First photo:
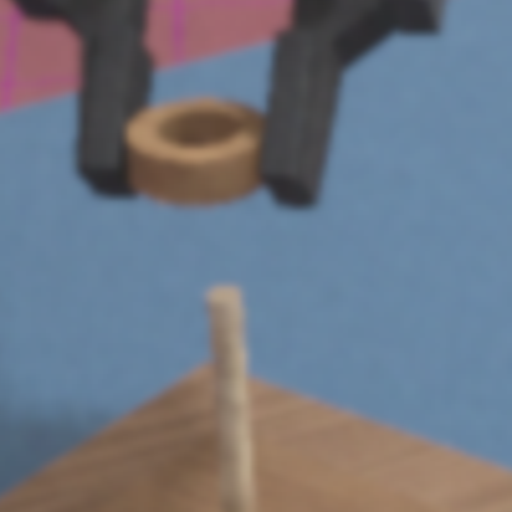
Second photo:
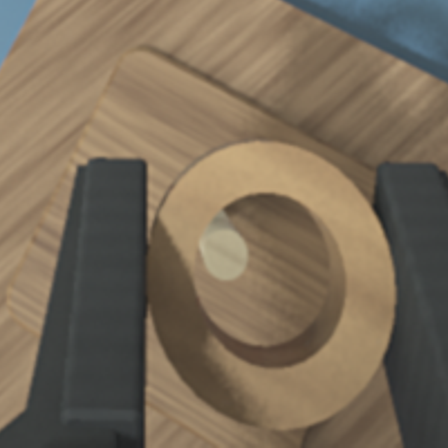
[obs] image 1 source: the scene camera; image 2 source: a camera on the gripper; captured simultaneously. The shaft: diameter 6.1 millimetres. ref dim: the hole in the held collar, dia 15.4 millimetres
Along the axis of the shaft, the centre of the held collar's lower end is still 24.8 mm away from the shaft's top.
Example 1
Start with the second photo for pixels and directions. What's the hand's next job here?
It's lined up and straight, so push it straight on.
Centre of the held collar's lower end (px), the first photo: x=201, y=175
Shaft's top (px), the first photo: x=224, y=294
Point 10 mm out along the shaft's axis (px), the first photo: x=221, y=245
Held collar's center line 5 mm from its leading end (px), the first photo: x=200, y=150
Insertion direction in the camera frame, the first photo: [0.07, 0.84, 0.53]
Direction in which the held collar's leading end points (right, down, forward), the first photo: [0.06, 0.84, 0.54]
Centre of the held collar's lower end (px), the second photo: x=260, y=263
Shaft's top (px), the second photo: x=225, y=254
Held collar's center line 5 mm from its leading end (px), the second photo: x=265, y=270
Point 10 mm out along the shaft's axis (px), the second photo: x=231, y=266
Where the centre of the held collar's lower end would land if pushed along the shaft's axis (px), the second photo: x=240, y=235
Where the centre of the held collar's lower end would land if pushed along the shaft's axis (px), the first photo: x=209, y=300
